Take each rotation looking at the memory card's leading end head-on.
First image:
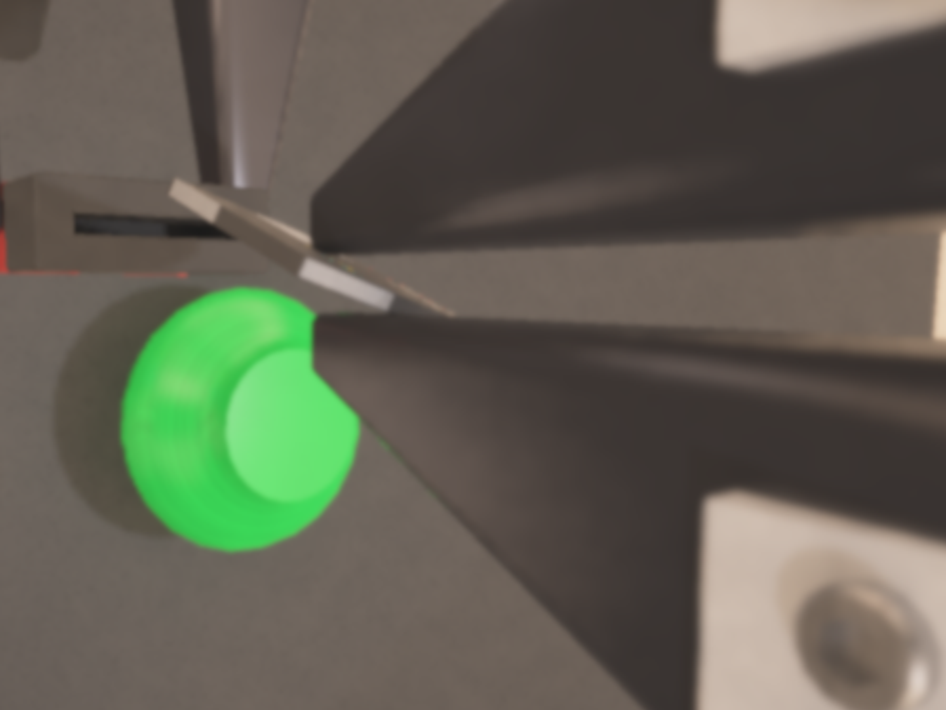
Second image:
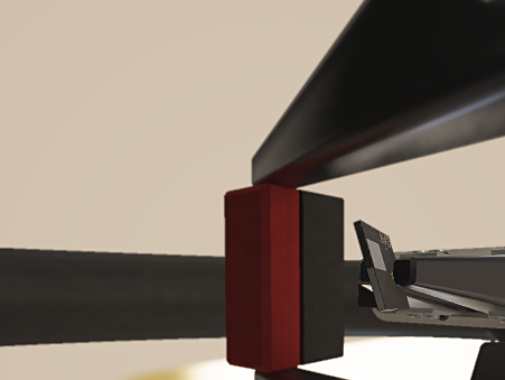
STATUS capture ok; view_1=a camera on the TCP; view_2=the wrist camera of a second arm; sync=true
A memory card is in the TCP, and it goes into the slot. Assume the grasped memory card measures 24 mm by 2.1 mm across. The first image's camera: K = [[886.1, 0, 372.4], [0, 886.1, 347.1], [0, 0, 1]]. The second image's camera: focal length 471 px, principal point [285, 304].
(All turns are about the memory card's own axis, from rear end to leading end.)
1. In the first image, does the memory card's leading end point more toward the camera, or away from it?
Away

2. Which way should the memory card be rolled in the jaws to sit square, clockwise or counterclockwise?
Clockwise

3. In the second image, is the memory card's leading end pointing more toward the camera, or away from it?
Toward
